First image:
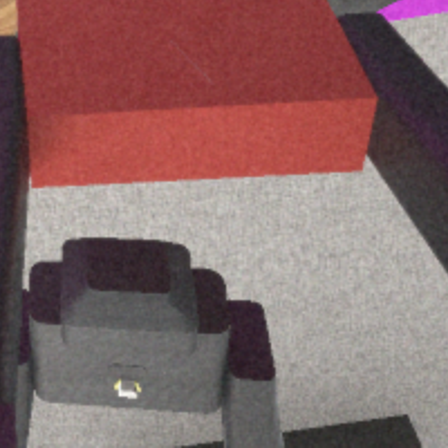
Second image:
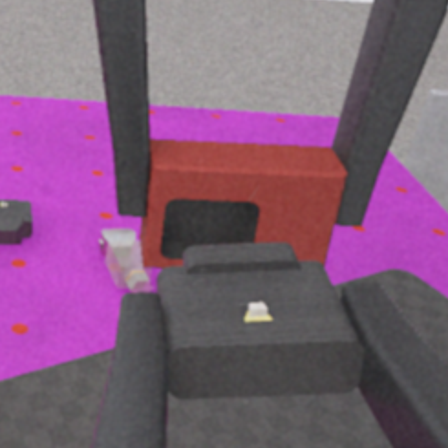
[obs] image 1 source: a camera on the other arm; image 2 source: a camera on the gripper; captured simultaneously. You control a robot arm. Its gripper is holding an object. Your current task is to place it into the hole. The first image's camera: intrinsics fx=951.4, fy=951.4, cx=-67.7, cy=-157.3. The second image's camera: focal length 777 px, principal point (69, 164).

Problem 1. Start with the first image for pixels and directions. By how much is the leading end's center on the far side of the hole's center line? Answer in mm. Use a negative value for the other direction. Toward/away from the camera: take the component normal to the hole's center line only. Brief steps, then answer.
The first image: leading end at (127, 264), hole at (121, 95)
The second image: leading end at (232, 263), hole at (209, 231)
Let g be the gap along the axis, d the offset away from the first image's camera, and s the offset to the right in the first image
s ≈ 1.4 mm
In the first image it looks 28.0 mm out along the axis: 0.69 g - 0.72 d = 28.0
In the second image it looks 8.1 mm out along the axis: 0.55 g + 0.82 d + 0.14 s = 8.1
Solving: g = 29.8 mm, d = -10.3 mm
Answer: -10.3
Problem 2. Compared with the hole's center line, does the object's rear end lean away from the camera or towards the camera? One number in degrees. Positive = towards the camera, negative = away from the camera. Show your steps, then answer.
Leading end at (127, 264)
30 mm back along its center line: (125, 364)
If it were straight, that would be at (125, 364)
The difference has a component of 0.0 px away from the camera
At about 5.21 px/mm, that's 0.0 / 5.21 = 0.0 mm
Its rear end leans asin(0.0 / 30) = 0° that way
Answer: 0
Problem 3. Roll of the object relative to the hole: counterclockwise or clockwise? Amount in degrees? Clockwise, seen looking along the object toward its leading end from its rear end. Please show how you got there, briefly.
Across its leading end, its midline runs from (86, 262) to (168, 266)
Matched to the hole, that would run from (86, 266) to (168, 262)
So it's rolled about 6° counterclockwise
Answer: 6 degrees counterclockwise
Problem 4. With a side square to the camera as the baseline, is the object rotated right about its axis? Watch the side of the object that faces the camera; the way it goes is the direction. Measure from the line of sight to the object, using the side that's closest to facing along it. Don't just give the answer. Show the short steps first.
Across its leading end, its midline runs from (86, 262) to (168, 266)
Square to the camera, that would run from (86, 260) to (168, 269)
So it's rolled about 4° right
Answer: yes
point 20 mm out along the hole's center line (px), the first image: (120, 177)
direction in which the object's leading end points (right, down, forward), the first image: [-0.09, -0.85, -0.52]
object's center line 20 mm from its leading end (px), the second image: (250, 322)
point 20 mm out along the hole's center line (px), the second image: (221, 276)
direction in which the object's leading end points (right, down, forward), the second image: [0.02, -0.46, 0.89]
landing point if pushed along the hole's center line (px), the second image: (213, 196)
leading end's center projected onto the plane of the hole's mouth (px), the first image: (129, 145)
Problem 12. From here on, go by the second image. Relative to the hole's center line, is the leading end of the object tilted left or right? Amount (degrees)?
0 degrees
